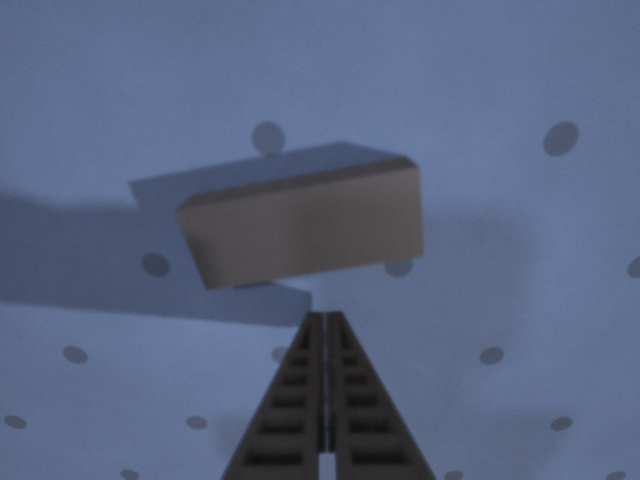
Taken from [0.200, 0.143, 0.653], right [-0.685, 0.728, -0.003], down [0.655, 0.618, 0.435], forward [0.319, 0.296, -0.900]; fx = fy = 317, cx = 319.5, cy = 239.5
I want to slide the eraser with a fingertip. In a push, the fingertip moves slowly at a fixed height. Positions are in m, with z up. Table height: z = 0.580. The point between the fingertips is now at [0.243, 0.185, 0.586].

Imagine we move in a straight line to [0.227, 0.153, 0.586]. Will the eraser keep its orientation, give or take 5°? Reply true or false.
false

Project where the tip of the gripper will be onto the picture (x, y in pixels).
[270, 215]

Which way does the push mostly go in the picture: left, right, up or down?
up

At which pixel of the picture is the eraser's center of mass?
[304, 224]

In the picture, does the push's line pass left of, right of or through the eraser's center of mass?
Left of it

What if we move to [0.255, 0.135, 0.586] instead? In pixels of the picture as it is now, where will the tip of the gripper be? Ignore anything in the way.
[138, 247]
